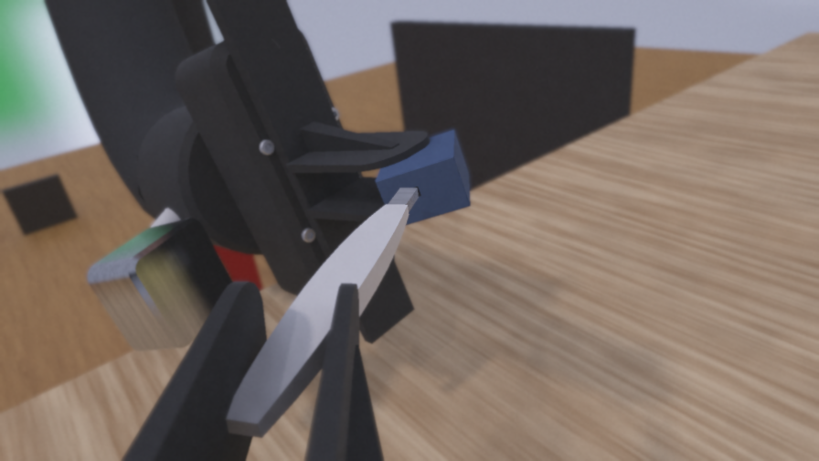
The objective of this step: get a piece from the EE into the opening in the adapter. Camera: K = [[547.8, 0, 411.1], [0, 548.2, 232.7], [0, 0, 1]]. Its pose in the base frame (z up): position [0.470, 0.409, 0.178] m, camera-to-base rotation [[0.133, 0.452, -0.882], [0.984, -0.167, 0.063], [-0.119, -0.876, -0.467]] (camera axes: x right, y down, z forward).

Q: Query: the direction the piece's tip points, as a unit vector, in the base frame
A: [-0.92, 0.40, -0.03]
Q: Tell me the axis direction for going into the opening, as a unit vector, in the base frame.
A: [-0.98, 0.20, -0.06]
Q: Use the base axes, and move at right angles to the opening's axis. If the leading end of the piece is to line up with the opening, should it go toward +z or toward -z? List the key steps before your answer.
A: Move to the right ≈ 0.4 mm, along [0.21, 0.92, -0.32]
Move away from the viewer ≈ 4.0 mm, along [-0.01, -0.32, -0.95]
z: 0.4 × -0.32 + 4.0 × -0.95 = -3.9 mm
Final answer: -z
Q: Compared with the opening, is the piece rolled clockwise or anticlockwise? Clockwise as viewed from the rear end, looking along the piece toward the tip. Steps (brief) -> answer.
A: Across its tip, its midline runs from (400, 192) to (418, 192)
Matched to the opening, that would run from (401, 194) to (417, 190)
So it's rolled about 14° clockwise
Final answer: Clockwise
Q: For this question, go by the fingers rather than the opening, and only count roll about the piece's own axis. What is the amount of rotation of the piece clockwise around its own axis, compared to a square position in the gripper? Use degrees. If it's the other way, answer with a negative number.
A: -9
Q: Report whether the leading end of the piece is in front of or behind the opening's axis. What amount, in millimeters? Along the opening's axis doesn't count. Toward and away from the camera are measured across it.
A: 4.0 mm in front
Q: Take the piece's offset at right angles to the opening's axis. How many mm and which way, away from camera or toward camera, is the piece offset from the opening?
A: 4.0 mm toward the camera.
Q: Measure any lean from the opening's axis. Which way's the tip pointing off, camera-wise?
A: Toward the camera.
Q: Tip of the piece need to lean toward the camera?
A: No
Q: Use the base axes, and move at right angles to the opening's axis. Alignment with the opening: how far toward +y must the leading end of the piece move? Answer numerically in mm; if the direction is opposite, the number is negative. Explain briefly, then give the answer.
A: Move to the right ≈ 0.4 mm, along [0.21, 0.92, -0.32]
Move away from the viewer ≈ 4.0 mm, along [-0.01, -0.32, -0.95]
y: 0.4 × 0.92 + 4.0 × -0.32 = -0.9 mm
Final answer: -0.9
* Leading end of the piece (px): (409, 192)
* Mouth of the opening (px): (411, 193)
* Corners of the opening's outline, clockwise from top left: (400, 191), (417, 186), (421, 195), (404, 200)
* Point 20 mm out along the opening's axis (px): (403, 226)
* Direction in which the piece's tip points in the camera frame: [0.28, -0.46, 0.85]
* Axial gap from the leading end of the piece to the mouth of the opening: 9.5 mm
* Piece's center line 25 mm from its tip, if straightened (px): (399, 238)
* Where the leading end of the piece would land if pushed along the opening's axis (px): (412, 178)
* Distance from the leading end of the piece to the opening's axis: 4.0 mm
